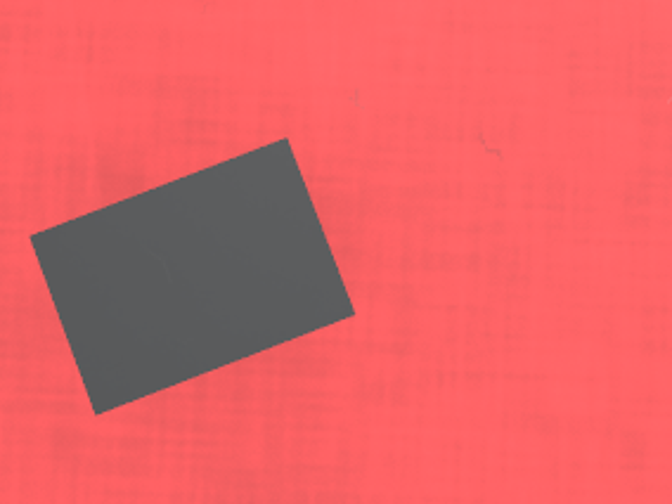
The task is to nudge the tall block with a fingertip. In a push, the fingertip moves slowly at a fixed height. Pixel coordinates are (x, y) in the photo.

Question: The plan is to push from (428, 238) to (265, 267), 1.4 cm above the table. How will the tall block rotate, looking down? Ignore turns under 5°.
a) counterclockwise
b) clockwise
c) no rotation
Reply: c
